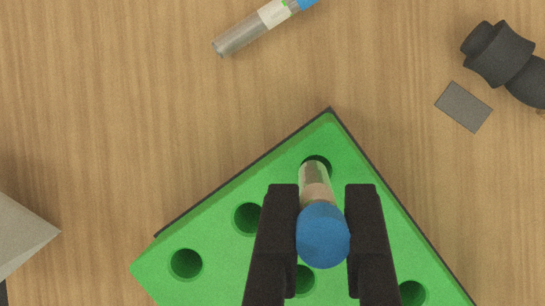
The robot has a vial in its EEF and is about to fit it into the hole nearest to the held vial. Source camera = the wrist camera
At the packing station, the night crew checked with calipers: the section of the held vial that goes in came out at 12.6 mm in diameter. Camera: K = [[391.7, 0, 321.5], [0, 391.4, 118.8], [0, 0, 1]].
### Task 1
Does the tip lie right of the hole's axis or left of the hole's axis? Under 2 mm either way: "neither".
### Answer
neither

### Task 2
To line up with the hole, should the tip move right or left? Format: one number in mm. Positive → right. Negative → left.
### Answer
1

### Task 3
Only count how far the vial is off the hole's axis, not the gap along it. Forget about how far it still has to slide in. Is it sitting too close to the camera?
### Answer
Yes

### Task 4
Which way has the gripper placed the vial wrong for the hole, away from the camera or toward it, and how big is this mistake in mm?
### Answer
Toward the camera, 3 mm.

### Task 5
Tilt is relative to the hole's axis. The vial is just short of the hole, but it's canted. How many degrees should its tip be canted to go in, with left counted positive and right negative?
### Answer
-4°

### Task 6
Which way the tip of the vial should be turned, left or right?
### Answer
It should be turned to the right.

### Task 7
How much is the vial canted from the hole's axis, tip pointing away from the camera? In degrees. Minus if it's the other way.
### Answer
-1

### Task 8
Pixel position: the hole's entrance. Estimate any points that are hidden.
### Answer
(315, 171)

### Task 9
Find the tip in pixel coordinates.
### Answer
(312, 173)

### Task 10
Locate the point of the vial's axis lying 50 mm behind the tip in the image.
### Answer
(320, 221)

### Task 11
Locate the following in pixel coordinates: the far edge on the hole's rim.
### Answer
(314, 187)

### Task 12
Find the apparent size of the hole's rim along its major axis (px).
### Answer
33 px

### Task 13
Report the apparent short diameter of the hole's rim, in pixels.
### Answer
32 px

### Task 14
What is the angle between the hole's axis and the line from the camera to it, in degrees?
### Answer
16°

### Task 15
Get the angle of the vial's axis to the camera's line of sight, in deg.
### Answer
17°

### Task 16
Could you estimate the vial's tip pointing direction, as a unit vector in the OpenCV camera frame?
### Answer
[-0.07, -0.16, 0.98]

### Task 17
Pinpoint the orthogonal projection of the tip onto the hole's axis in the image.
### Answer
(315, 181)

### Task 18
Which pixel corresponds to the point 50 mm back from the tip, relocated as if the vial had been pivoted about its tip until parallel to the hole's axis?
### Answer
(308, 218)

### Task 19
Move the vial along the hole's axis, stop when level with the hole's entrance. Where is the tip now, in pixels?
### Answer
(313, 164)

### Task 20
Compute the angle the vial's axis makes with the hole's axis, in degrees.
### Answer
4°
